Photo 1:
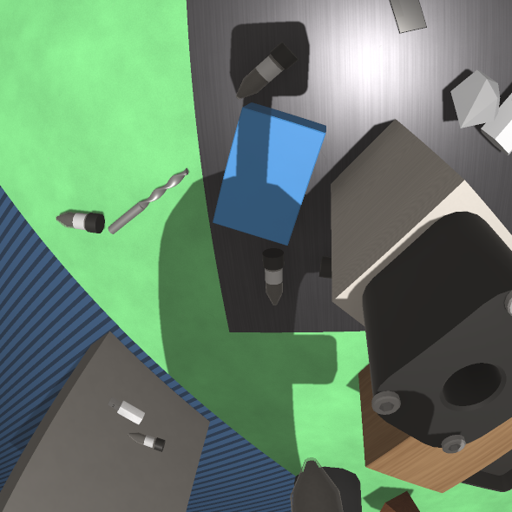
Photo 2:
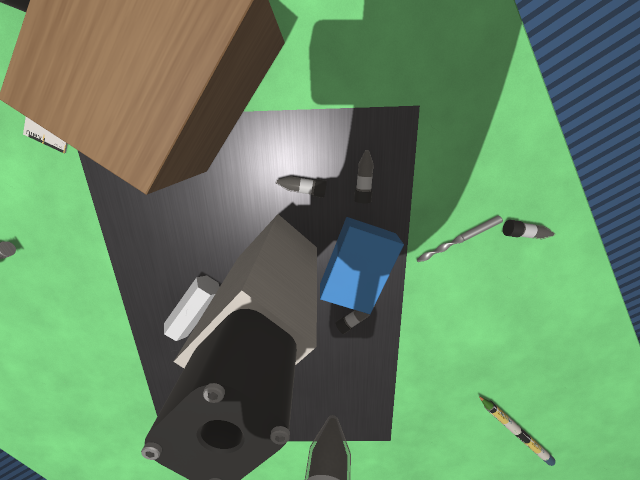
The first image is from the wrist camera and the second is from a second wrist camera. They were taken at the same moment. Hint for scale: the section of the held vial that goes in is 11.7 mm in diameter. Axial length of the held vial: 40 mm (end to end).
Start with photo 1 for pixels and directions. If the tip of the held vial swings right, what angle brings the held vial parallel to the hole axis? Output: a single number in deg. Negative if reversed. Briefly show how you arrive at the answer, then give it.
Tip at (310, 460)
10 mm back along its center line: (314, 493)
If it were straight, that would be at (309, 493)
The difference has a component of 5.4 px right
At about 4.15 px/mm, that's 5.4 / 4.15 = 1.3 mm
Its back end leans asin(1.3 / 10) = 7° that way, so its tip points left
=> 7

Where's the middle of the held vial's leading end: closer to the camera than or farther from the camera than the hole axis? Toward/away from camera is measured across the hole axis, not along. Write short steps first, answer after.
Photo 1: tip at (310, 460), hole at (473, 388)
Photo 2: tip at (333, 418), hole at (220, 437)
Let g be the gap along the axis, d the offset away from photo 1's camera, and s the offset to the right in photo 1
s ≈ -42.4 mm
In photo 1 it looks 4.2 mm out along the axis: 0.77 g + 0.61 d + 0.17 s = 4.2
In photo 2 it looks -11.2 mm out along the axis: 0.83 g - 0.48 d + 0.28 s = -11.2
Solving: g = 6.7 mm, d = 10.2 mm
=> Farther

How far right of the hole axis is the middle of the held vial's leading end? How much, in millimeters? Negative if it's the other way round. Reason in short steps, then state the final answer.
Tip at (310, 460), hole at (473, 388)
Gap along the axis ≈ 6.7 mm
Pushed straight in, it lands at (311, 439)
Its miss has a component of 170.1 px left
Scale that way ≈ 4.01 px/mm
Offset = 170.1 / 4.01 = 42.4 mm
=> -42.4
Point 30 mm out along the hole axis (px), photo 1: (509, 493)
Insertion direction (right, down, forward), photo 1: [0.01, -0.45, 0.89]
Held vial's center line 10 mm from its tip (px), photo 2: (330, 451)
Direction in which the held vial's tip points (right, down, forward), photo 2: [0.15, -0.35, 0.93]
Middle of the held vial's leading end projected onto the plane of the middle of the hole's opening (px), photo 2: (332, 400)
